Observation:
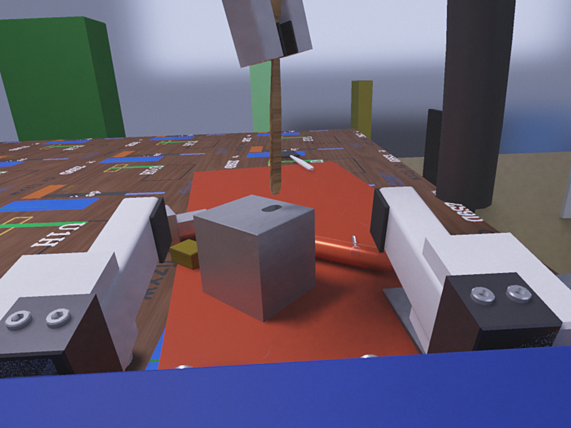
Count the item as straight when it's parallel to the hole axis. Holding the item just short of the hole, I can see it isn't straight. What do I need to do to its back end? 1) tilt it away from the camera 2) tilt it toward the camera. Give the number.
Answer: 2
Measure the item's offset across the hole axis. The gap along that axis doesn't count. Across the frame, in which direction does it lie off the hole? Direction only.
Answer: right
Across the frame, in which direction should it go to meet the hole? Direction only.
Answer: left
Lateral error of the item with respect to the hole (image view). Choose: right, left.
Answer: Right
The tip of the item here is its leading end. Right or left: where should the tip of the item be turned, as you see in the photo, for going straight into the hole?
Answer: right
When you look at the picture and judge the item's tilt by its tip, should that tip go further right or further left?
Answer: The tip should go further right.
